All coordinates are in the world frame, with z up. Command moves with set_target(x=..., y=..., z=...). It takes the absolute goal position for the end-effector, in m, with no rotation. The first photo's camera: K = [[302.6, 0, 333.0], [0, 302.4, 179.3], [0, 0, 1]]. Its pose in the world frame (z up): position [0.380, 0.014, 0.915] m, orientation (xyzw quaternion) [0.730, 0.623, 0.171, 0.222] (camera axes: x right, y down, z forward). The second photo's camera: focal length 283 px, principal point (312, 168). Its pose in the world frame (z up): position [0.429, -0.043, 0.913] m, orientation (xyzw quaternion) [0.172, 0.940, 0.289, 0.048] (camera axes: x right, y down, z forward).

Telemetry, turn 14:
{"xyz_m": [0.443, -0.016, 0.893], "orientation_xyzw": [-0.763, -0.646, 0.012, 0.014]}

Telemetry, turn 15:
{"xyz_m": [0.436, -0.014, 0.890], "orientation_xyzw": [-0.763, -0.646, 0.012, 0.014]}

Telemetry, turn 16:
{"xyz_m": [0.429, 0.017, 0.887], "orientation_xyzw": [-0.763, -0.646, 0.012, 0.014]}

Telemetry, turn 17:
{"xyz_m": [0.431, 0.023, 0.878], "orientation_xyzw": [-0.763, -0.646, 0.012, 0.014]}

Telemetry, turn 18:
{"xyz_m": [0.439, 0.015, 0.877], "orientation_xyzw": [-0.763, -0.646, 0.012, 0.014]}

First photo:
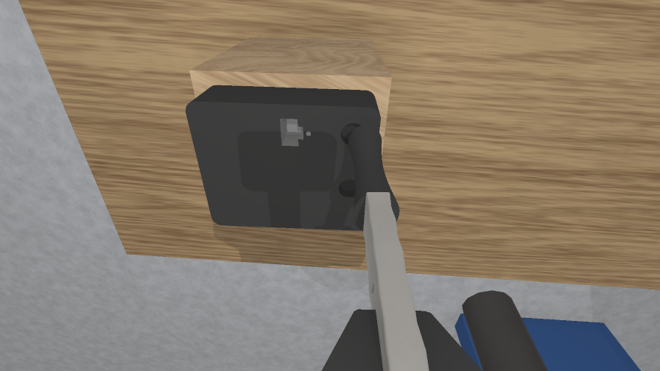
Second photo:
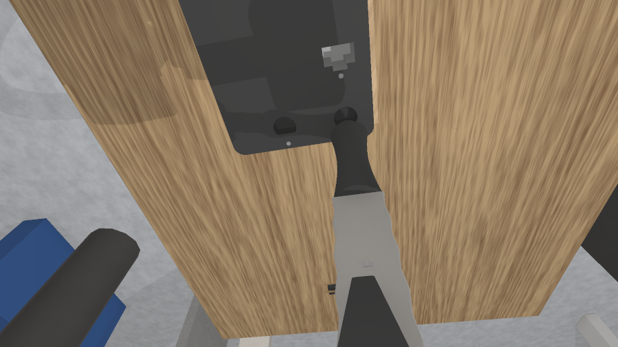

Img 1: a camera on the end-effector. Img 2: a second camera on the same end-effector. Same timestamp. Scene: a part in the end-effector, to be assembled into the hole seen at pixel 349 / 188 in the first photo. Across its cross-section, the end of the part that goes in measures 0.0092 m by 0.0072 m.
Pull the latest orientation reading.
[-0.763, -0.646, 0.012, 0.014]
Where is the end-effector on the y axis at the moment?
0.015 m
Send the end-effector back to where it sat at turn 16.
set_target(x=0.429, y=0.017, z=0.887)
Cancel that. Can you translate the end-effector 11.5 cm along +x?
set_target(x=0.554, y=0.015, z=0.877)
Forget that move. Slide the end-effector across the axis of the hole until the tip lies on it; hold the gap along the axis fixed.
set_target(x=0.465, y=0.005, z=0.877)
